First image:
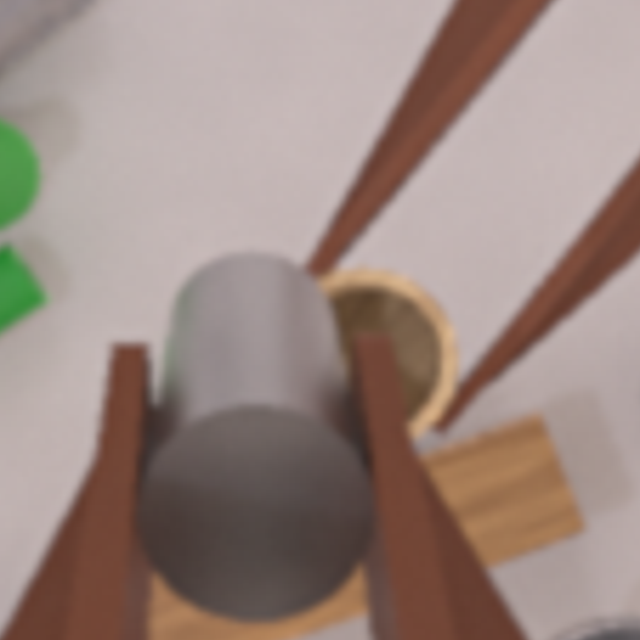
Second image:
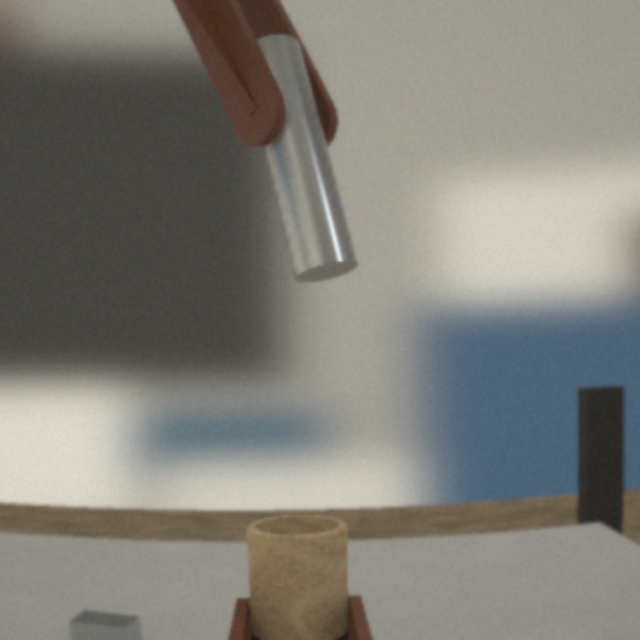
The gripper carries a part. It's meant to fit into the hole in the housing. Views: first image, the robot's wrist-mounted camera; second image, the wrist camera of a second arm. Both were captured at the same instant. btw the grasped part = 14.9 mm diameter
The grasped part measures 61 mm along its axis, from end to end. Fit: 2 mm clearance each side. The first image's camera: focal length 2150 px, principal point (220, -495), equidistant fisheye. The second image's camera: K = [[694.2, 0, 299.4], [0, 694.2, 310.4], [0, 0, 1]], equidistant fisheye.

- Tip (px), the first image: (251, 330)
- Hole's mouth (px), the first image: (361, 361)
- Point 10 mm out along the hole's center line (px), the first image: (359, 360)
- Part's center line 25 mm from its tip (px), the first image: (252, 390)
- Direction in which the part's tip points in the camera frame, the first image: [0.01, 0.19, 0.98]
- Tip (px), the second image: (326, 272)
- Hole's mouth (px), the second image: (296, 525)
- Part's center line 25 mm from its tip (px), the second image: (302, 174)
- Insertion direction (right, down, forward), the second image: [0.02, 1.00, -0.09]
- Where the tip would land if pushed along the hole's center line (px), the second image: (333, 520)
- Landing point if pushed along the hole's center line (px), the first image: (287, 339)
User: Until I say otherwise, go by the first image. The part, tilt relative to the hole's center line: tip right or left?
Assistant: Left
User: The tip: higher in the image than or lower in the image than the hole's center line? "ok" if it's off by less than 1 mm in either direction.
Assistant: Higher
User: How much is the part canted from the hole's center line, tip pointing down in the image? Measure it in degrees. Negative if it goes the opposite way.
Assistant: -13
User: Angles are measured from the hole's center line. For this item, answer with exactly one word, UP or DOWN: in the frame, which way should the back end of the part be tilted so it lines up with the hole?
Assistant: UP
